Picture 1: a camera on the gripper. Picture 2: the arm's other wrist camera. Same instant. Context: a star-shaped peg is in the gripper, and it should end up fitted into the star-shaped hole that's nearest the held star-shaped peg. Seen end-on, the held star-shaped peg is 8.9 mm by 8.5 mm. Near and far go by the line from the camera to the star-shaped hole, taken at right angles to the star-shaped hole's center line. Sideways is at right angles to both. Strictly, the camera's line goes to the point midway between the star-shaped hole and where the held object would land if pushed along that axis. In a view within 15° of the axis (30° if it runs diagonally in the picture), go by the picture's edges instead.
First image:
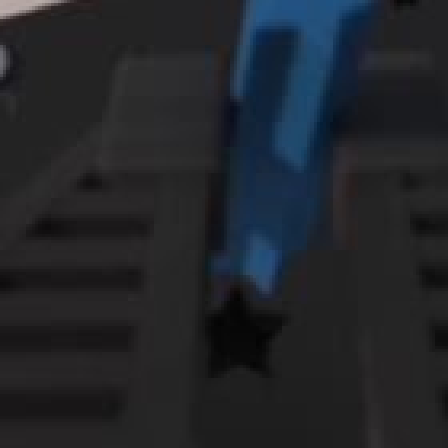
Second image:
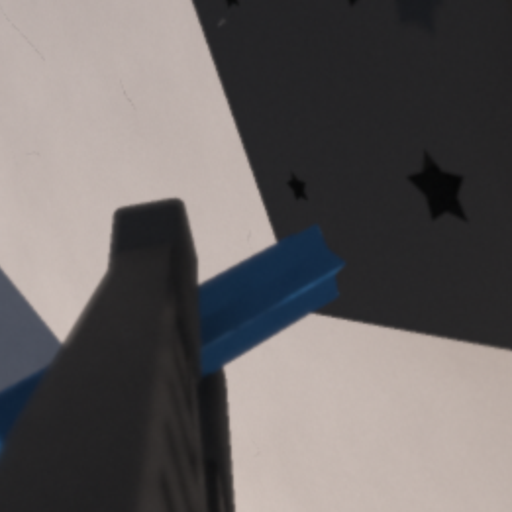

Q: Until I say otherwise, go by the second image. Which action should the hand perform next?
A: Swing the star-shaped peg's rear end 2 degrees farther from the camera, pivoting on its tip. Roll it 21 degrees counterclockwise, as seen from its rear end. Then slide it straight in.
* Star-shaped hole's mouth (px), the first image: (238, 334)
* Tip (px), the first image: (251, 245)
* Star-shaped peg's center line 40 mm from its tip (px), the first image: (306, 15)
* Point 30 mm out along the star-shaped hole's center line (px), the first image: (257, 197)
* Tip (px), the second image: (320, 258)
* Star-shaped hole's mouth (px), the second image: (438, 189)
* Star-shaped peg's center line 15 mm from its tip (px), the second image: (221, 314)
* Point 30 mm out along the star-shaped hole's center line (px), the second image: (258, 295)
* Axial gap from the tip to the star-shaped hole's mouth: 21 mm
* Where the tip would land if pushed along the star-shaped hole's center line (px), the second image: (438, 189)
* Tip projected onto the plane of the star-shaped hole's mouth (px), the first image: (239, 334)
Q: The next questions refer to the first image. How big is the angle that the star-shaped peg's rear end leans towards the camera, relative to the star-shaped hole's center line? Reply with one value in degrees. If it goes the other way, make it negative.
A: 1
